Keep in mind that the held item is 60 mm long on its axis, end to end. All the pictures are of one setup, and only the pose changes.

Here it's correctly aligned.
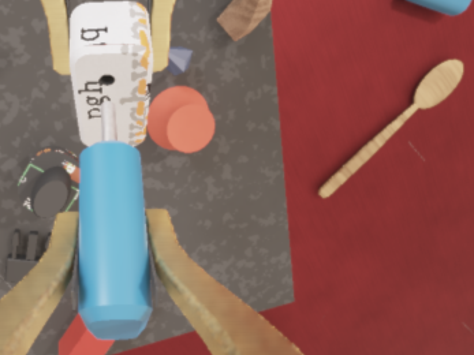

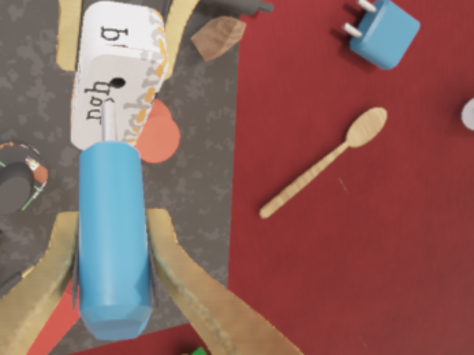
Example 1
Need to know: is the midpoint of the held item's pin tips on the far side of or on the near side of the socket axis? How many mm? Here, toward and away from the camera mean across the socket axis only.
2 mm to the far side
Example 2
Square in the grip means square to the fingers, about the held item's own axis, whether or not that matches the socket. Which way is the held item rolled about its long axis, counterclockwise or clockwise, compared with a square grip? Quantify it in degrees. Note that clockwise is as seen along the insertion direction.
0°

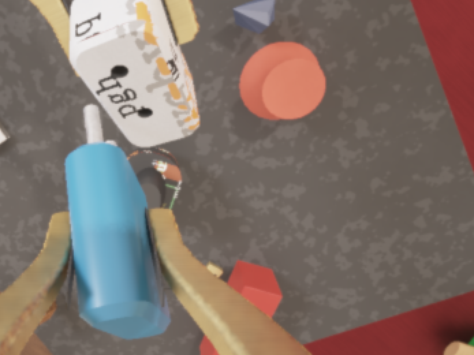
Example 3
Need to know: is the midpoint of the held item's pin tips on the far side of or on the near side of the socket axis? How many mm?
14 mm to the far side
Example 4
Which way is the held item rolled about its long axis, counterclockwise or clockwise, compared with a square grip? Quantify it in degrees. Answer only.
16° counterclockwise

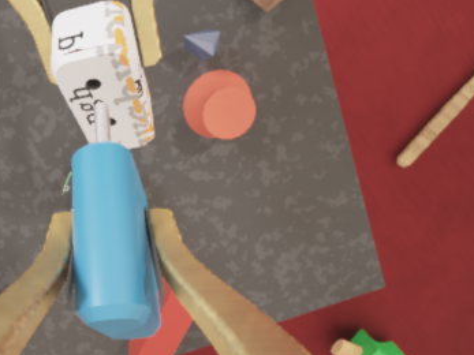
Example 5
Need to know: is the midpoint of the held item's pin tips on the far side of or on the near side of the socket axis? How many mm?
1 mm to the far side
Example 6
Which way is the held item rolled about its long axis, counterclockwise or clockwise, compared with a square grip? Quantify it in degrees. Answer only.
12° counterclockwise

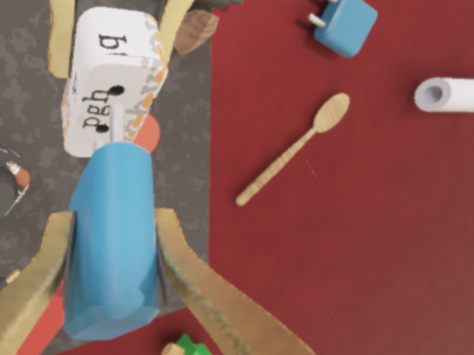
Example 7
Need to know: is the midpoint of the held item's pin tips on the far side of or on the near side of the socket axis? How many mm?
2 mm to the far side
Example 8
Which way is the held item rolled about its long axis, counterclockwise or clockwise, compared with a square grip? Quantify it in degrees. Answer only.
18° clockwise
